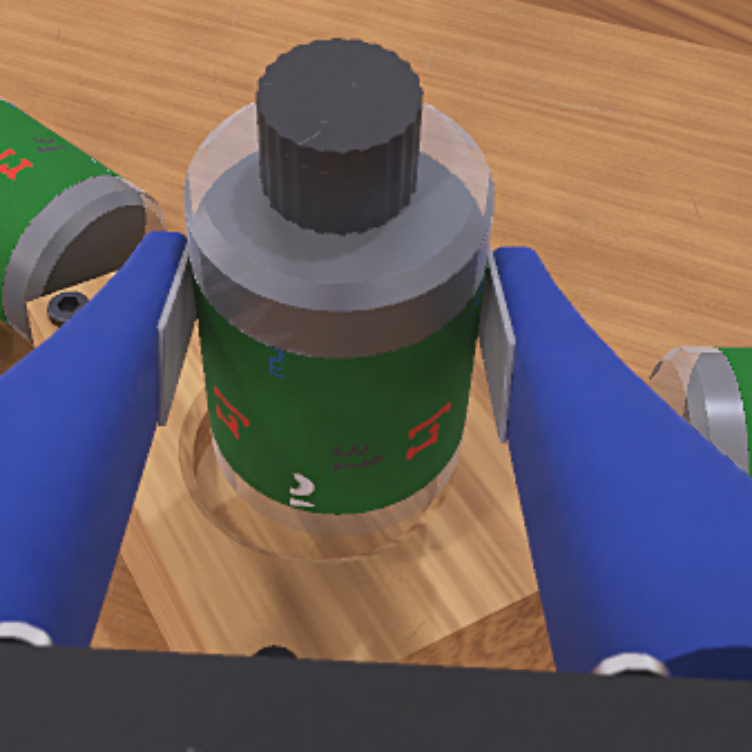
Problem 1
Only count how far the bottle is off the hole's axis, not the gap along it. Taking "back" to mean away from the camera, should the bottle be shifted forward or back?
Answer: back
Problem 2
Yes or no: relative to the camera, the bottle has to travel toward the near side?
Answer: No
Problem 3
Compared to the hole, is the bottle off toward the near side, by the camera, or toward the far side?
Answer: Toward the near side, 10.8 mm.
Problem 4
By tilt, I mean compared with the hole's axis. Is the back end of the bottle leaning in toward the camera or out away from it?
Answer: toward
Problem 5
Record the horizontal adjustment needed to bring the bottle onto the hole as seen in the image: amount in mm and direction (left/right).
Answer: 2.7 mm left
